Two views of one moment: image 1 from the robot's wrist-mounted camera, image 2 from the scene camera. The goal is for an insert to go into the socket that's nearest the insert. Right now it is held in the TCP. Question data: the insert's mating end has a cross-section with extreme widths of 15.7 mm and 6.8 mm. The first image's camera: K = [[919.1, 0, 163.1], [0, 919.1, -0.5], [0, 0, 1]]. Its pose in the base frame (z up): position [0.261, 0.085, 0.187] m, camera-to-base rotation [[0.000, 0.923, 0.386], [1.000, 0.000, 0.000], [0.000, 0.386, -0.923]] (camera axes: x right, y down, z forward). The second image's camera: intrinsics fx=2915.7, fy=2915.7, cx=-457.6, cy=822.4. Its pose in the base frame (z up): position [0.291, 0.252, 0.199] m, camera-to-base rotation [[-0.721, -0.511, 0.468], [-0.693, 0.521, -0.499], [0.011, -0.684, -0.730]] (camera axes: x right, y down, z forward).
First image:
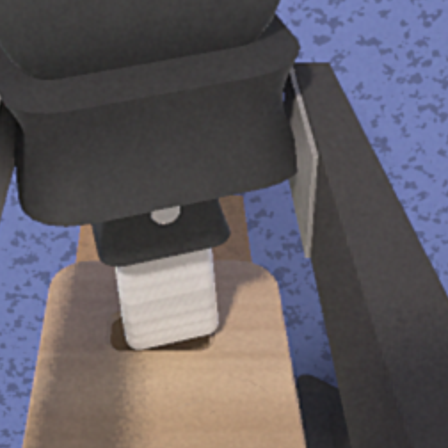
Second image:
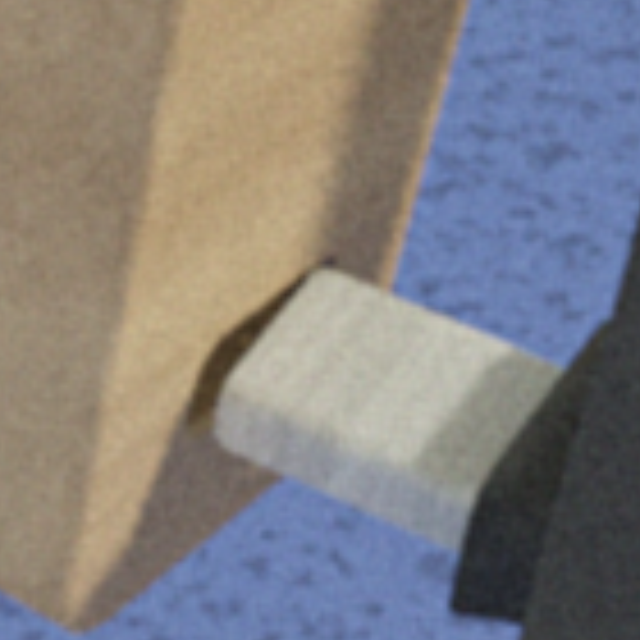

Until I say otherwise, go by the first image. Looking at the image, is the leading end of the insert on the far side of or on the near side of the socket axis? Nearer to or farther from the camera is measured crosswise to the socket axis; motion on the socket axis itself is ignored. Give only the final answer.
near side
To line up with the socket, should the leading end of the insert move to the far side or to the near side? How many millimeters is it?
1.3 mm to the far side
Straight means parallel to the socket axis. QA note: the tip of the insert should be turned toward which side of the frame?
Left
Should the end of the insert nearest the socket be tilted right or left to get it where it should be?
left
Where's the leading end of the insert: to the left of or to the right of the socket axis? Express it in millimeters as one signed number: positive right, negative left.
1.9
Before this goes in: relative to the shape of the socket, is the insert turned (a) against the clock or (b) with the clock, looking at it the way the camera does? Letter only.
a
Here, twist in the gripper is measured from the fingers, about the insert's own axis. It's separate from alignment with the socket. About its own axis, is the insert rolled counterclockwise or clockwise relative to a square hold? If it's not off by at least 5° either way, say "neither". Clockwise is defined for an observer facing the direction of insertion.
counterclockwise
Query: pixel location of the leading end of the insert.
(171, 328)
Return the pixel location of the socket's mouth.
(160, 330)
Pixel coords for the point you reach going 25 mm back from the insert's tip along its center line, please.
(157, 206)
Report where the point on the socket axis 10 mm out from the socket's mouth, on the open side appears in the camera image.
(160, 283)
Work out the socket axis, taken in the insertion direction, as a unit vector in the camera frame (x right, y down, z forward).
[0.00, 0.92, 0.39]
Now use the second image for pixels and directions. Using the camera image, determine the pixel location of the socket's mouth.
(261, 347)
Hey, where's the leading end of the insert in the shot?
(269, 354)
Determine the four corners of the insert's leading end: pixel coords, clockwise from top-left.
(324, 261), (315, 321), (214, 447), (220, 388)
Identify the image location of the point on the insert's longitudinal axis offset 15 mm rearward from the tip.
(451, 434)
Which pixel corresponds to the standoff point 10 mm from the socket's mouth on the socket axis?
(374, 406)
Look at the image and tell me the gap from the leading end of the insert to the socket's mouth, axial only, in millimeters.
1.7
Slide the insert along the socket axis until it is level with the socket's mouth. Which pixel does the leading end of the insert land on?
(250, 344)
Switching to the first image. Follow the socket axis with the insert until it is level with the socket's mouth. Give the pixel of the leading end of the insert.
(171, 335)
